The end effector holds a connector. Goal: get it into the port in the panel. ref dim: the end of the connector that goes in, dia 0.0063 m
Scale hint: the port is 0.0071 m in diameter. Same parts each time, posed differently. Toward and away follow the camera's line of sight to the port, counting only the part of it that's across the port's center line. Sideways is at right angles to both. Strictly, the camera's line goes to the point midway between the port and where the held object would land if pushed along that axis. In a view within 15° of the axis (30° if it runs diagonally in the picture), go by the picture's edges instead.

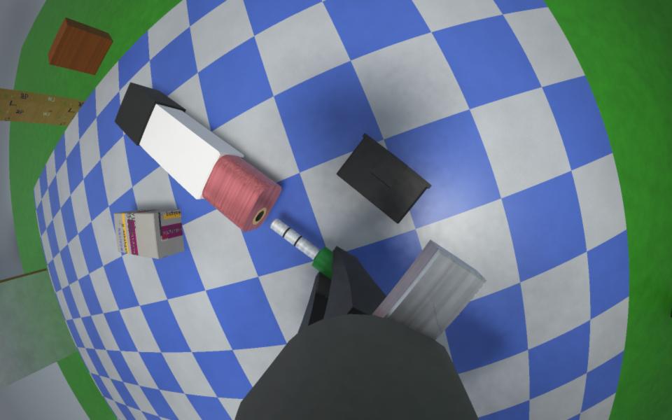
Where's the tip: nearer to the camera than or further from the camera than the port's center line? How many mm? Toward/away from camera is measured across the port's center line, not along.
0.8 mm nearer
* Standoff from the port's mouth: 8.5 mm

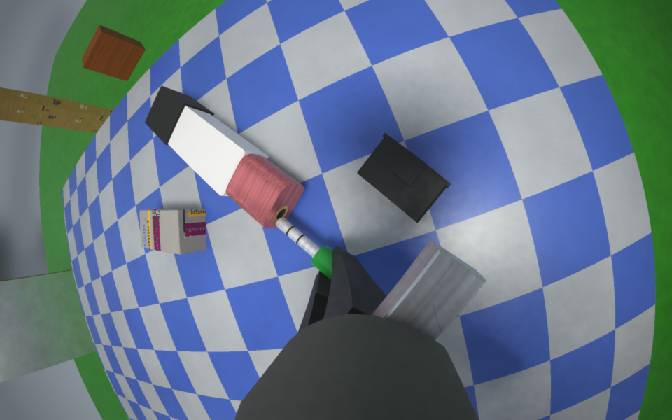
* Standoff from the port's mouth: 1.0 mm

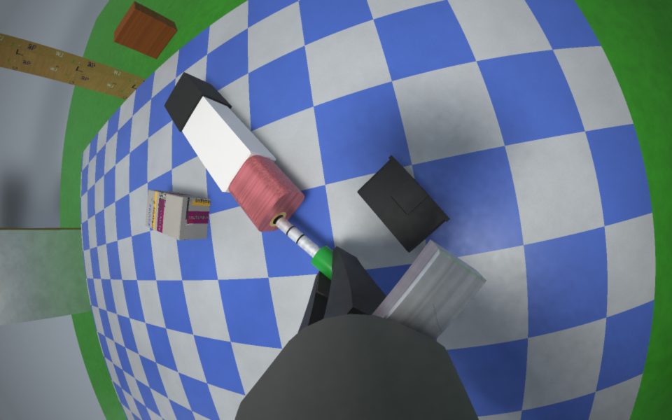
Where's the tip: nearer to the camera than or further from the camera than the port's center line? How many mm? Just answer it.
0.1 mm nearer
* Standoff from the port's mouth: 1.1 mm

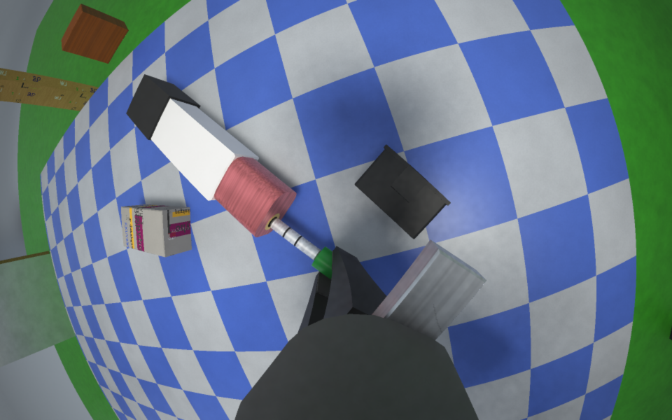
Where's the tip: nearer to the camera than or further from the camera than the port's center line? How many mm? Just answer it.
0.3 mm further
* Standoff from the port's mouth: 0.3 mm

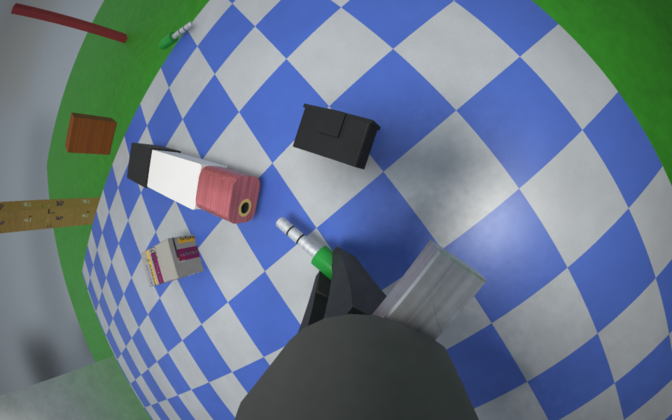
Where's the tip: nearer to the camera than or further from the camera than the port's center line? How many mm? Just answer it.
0.0 mm
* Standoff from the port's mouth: 26.1 mm

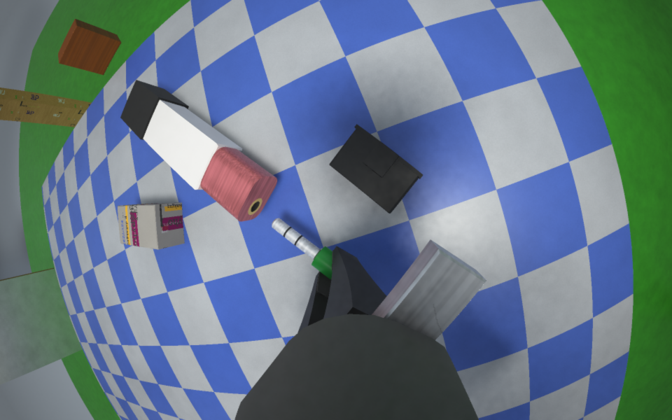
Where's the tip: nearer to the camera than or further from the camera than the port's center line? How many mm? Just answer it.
0.2 mm nearer
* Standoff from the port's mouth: 14.5 mm

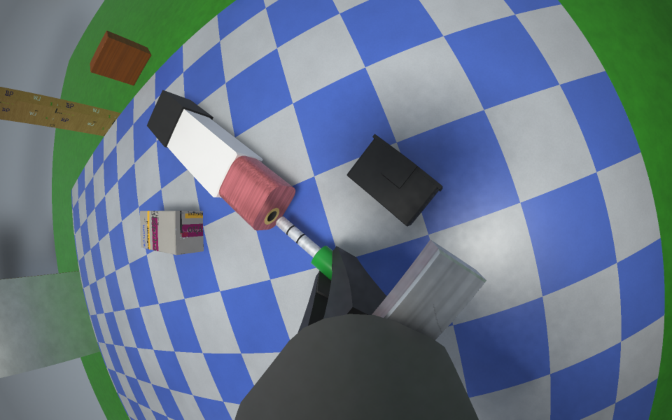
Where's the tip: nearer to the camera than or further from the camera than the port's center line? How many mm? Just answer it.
1.9 mm further
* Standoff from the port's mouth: 3.9 mm
